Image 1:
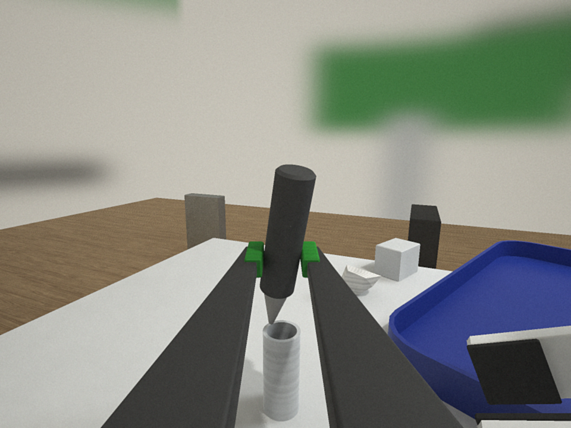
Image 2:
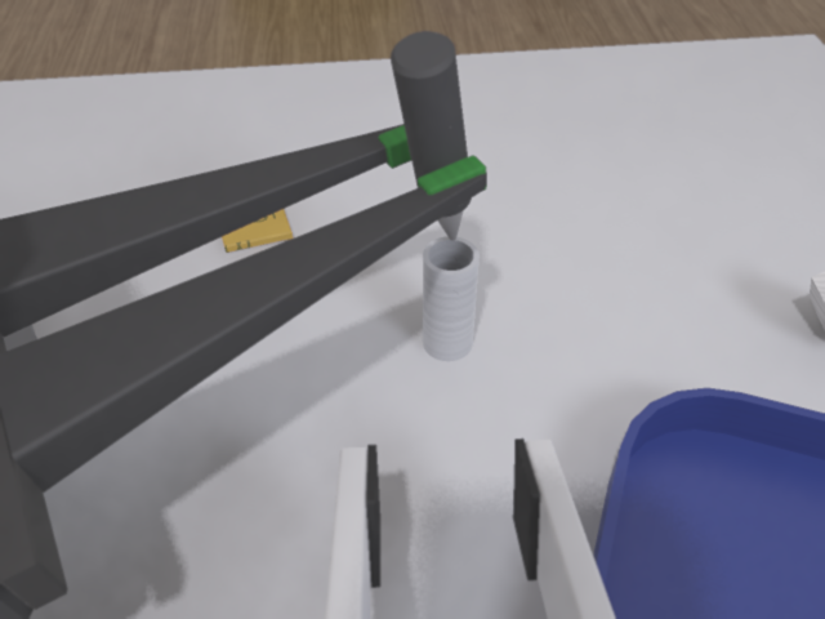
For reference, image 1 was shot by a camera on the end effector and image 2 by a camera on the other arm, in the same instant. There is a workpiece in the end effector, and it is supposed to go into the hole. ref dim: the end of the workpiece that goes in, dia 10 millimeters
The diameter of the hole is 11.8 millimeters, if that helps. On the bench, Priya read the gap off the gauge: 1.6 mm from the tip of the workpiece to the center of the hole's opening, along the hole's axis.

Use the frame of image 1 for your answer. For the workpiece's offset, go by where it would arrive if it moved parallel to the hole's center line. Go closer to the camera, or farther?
Closer.

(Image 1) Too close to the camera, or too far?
Too far.

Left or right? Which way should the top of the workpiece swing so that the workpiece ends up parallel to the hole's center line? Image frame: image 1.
Left

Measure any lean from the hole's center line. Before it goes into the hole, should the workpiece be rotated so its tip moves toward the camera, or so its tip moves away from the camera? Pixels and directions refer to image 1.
It should be rotated so its tip moves toward the camera.

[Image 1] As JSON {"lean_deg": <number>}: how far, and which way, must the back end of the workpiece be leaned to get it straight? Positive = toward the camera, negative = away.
{"lean_deg": -13.2}
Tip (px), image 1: (271, 322)
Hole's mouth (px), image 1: (281, 330)
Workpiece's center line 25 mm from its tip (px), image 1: (279, 270)
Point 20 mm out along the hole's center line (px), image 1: (282, 282)
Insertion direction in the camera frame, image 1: [-0.01, 0.98, 0.21]
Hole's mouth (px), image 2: (451, 255)
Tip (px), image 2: (452, 237)
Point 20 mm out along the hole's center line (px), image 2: (453, 193)
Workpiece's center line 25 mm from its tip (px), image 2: (442, 176)
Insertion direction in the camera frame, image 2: [0.01, 0.69, 0.73]
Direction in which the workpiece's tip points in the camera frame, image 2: [0.14, 0.50, 0.86]
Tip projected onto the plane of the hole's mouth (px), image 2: (452, 241)
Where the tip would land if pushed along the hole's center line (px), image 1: (271, 326)
